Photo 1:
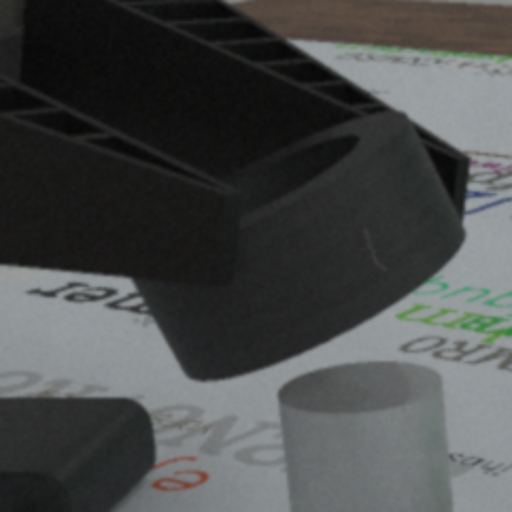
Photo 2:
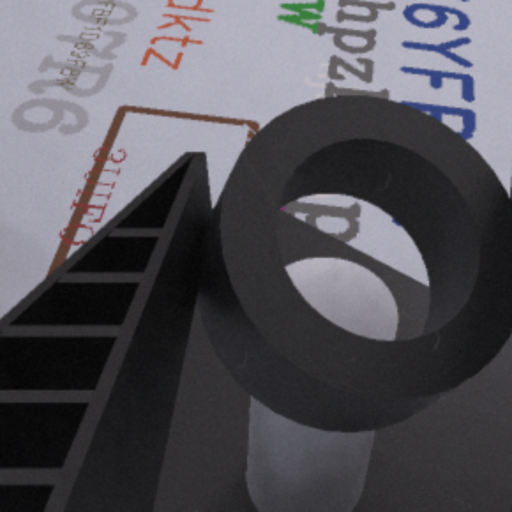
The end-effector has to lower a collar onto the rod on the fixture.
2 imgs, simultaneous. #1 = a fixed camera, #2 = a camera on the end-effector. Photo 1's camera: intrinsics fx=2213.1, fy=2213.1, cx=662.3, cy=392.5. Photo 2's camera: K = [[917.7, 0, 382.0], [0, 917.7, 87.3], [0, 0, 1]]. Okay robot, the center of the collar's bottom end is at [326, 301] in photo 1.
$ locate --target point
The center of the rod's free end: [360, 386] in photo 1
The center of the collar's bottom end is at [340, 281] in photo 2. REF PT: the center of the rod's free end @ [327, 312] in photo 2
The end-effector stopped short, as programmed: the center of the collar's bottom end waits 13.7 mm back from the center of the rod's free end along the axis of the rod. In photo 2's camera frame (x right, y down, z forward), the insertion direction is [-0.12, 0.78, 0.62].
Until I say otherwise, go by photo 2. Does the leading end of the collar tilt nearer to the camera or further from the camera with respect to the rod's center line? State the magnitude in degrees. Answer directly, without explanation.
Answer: 17° further
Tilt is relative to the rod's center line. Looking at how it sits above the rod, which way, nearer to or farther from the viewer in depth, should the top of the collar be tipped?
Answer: Away from the viewer
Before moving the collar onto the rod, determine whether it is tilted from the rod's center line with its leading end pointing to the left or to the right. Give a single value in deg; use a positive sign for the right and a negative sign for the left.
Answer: -14
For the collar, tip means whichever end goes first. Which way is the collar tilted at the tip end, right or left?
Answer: Left
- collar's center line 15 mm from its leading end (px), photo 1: [280, 215]
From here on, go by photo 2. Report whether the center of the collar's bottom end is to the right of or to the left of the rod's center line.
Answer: right
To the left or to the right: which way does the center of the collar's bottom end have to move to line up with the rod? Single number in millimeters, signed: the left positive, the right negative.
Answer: 1.5
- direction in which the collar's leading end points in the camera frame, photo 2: [-0.34, 0.52, 0.79]
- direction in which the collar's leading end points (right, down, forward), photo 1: [0.41, 0.85, 0.32]
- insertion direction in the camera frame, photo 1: [0.05, 0.95, 0.32]
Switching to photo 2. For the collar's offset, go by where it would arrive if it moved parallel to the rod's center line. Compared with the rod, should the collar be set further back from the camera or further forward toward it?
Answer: Further back
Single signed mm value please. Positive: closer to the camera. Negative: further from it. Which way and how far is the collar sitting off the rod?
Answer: 4.0
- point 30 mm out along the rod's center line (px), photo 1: [341, 198]
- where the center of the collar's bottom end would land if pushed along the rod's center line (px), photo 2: [333, 332]
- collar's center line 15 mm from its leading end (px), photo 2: [369, 247]
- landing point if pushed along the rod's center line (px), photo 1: [334, 385]
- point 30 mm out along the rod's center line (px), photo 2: [343, 194]
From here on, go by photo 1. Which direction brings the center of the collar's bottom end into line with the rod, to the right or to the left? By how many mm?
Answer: 3.9 mm right
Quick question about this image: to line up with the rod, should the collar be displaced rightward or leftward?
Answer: It should be displaced rightward.
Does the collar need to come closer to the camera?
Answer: Yes.
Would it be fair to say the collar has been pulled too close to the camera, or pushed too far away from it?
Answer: pushed
